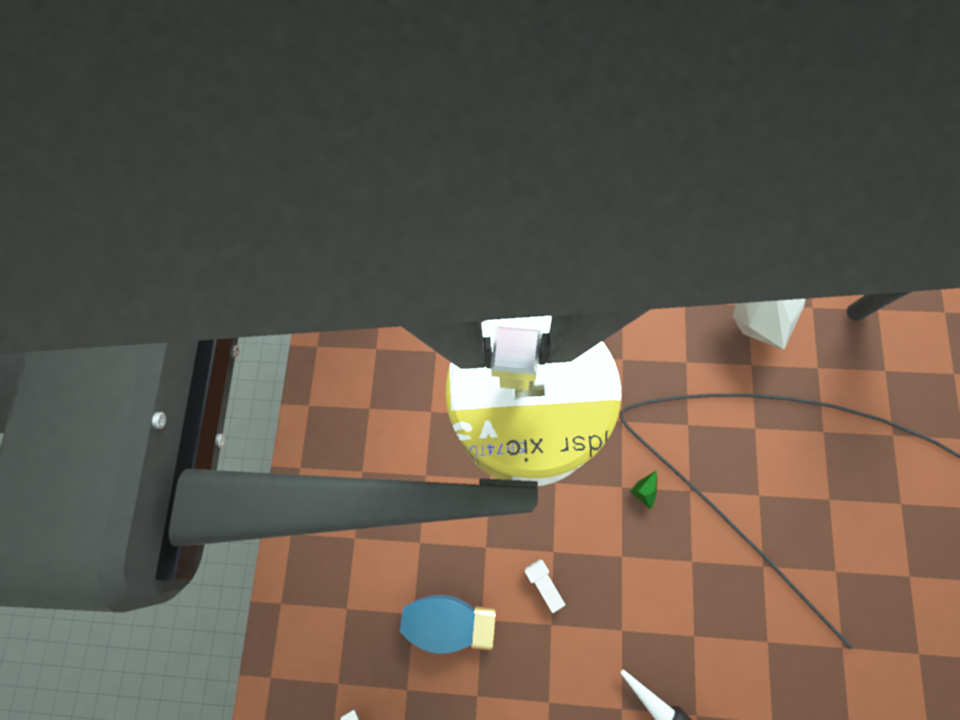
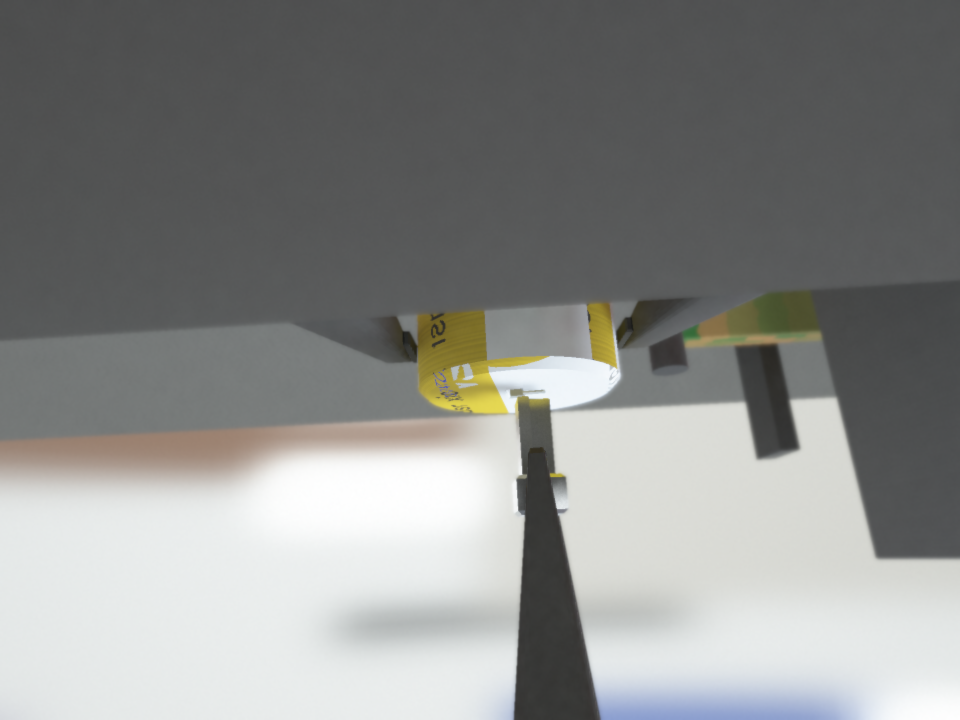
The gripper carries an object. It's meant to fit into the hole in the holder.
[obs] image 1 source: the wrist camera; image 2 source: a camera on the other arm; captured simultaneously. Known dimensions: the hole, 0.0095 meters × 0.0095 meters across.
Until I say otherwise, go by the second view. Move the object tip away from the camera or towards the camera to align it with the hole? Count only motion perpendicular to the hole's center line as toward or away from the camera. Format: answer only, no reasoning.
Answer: Away

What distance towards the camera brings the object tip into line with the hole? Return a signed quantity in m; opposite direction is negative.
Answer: -0.0044

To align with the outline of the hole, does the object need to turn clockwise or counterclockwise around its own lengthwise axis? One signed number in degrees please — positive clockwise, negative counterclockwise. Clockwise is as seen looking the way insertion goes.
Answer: -10

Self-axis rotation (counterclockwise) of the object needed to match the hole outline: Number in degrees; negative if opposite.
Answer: +10
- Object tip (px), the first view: [515, 375]
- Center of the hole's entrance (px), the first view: [529, 382]
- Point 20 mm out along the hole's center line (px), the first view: [532, 366]
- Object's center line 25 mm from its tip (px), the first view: [515, 353]
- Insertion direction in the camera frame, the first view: [0.04, 0.27, 0.96]
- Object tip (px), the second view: [532, 399]
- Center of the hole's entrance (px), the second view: [526, 392]
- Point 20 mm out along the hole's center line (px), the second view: [531, 466]
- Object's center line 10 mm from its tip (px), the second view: [535, 436]
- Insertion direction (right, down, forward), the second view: [-0.05, -0.96, 0.29]
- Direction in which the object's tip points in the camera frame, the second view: [-0.04, -0.95, 0.30]
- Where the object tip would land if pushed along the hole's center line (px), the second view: [531, 388]
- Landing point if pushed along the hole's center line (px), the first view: [514, 377]

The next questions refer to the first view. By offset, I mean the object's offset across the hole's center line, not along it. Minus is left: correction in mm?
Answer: 4.4 mm

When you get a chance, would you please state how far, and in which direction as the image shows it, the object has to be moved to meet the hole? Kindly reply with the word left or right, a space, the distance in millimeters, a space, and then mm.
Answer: right 4.4 mm

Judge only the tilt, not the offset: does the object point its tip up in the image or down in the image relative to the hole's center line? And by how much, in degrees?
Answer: 0 degrees
